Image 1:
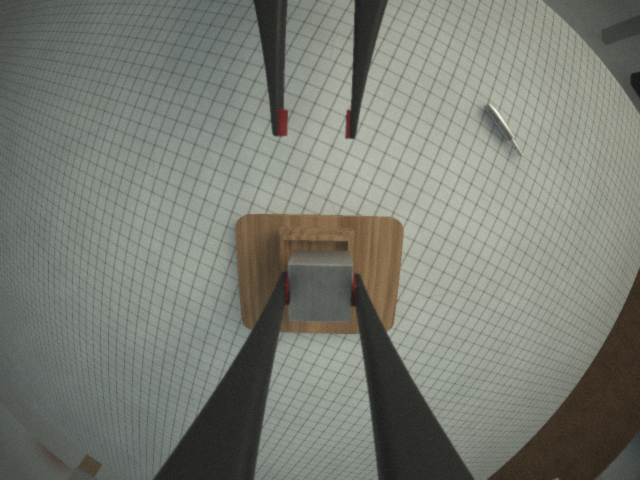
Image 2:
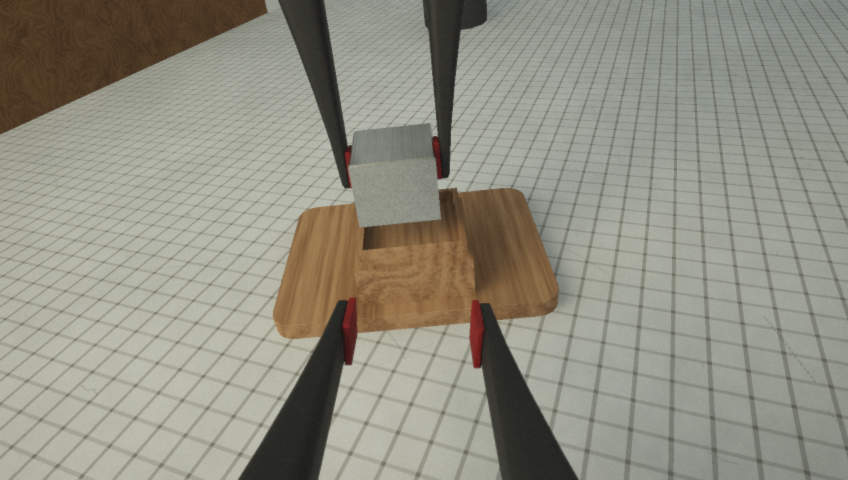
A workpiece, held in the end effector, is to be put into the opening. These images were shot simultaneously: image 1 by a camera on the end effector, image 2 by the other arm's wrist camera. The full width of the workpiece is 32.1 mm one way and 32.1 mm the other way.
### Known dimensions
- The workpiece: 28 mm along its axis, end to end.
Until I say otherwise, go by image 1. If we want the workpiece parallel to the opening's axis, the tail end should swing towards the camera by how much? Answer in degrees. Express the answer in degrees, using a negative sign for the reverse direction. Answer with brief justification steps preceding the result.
If it were straight, the workpiece would be seen about 20° from end-on
It's seen about 20° from end-on
Its tail end leans 20 - 20 = 0°
Final answer: 0

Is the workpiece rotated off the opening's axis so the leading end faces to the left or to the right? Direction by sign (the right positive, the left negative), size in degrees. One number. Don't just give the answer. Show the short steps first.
Leading end at (320, 276)
20 mm back along its center line: (320, 288)
If it were straight, that would be at (320, 288)
The difference has a component of 0.0 px to the left
At about 1.89 px/mm, that's 0.0 / 1.89 = 0.0 mm
Its tail end leans asin(0.0 / 20) = 0° that way
Final answer: 0

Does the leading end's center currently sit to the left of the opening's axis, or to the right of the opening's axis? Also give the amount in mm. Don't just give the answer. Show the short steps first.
Leading end at (320, 276), opening at (315, 271)
Gap along the axis ≈ 7.7 mm
Pushed straight in, it lands at (320, 271)
Its miss has a component of 5.5 px to the right
Scale that way ≈ 1.61 px/mm
Offset = 5.5 / 1.61 = 3.4 mm
Final answer: right, 3.4 mm
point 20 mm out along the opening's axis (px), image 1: (314, 282)
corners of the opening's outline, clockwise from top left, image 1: (283, 239), (348, 241), (345, 300), (284, 298)
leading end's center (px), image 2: (400, 203)
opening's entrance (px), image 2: (410, 218)
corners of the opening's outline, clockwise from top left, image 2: (366, 199), (452, 190), (460, 240), (362, 250)
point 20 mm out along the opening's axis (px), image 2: (404, 177)
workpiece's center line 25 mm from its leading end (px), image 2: (392, 149)
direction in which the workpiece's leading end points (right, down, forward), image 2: [0.10, 0.81, 0.57]
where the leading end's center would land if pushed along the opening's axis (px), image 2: (402, 218)

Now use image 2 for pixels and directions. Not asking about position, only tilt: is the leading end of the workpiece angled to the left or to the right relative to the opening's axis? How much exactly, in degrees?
0°

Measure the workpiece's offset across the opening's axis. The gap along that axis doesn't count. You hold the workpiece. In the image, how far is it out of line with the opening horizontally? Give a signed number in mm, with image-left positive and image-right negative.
+3.4 mm

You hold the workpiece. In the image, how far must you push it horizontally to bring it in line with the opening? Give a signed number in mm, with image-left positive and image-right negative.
-3.4 mm
